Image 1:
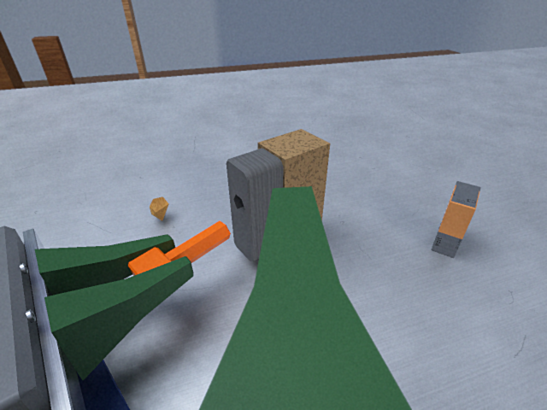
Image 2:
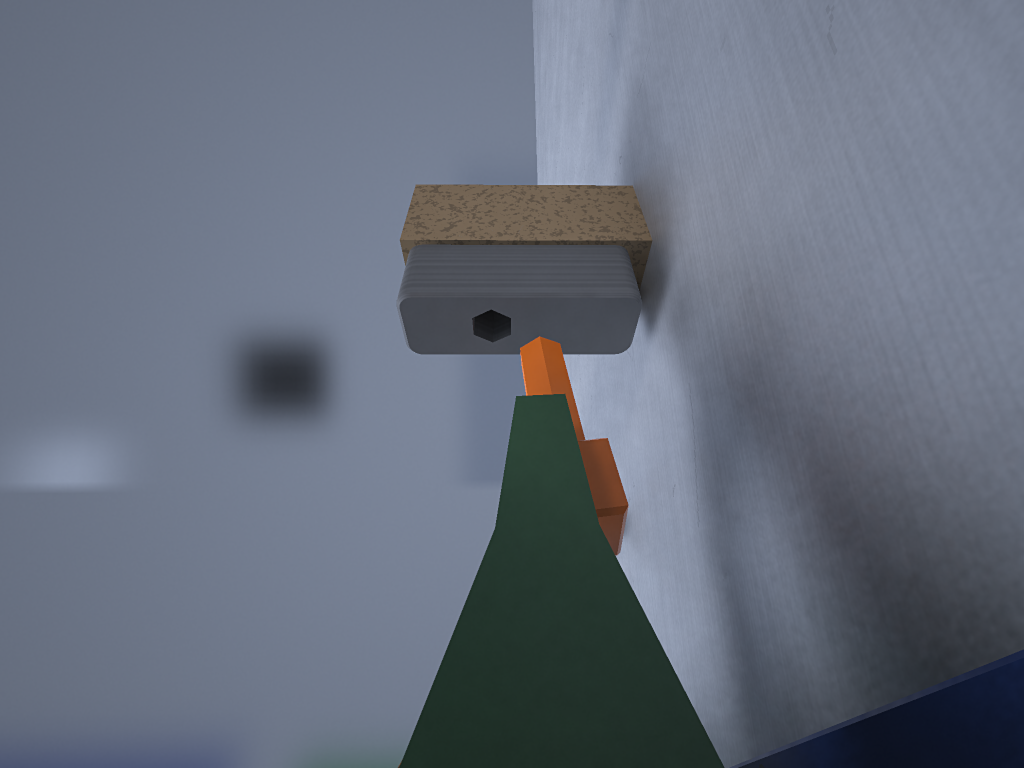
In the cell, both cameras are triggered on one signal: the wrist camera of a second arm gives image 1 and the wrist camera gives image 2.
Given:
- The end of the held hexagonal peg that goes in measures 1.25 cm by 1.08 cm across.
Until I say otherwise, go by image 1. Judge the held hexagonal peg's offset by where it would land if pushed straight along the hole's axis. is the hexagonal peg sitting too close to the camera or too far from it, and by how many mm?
too far from the camera, 8.6 mm
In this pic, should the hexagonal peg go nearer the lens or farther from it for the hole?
Nearer
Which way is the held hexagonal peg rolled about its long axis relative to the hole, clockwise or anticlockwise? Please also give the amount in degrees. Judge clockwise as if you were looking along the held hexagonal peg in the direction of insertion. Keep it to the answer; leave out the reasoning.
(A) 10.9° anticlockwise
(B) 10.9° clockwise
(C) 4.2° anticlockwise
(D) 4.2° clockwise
C
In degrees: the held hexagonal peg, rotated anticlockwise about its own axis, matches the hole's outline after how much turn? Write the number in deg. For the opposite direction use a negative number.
-4.2
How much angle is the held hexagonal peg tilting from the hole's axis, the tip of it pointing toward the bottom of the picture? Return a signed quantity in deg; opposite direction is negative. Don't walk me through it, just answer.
-8.1
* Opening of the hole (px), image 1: (239, 204)
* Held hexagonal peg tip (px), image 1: (224, 229)
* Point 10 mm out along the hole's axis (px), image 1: (224, 210)
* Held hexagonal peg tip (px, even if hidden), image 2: (540, 353)
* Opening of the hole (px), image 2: (492, 326)
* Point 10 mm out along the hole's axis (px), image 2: (490, 351)
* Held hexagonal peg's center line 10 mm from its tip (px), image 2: (545, 378)
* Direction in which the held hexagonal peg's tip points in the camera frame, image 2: [-0.10, -0.68, 0.72]
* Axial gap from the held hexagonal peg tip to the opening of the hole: 11.3 mm
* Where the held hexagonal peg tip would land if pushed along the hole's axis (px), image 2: (538, 325)
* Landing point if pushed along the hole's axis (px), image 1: (240, 222)
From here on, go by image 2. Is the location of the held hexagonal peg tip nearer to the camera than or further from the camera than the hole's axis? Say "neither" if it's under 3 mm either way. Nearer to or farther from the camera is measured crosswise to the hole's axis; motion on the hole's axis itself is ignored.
neither
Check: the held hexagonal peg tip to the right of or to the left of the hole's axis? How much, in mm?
13.6 mm right
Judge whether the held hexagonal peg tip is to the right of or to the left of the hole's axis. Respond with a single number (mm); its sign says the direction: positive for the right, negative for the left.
13.6
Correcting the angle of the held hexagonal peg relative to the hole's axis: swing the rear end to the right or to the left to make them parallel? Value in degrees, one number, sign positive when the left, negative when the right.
5.0
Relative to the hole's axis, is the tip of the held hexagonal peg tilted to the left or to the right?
Left
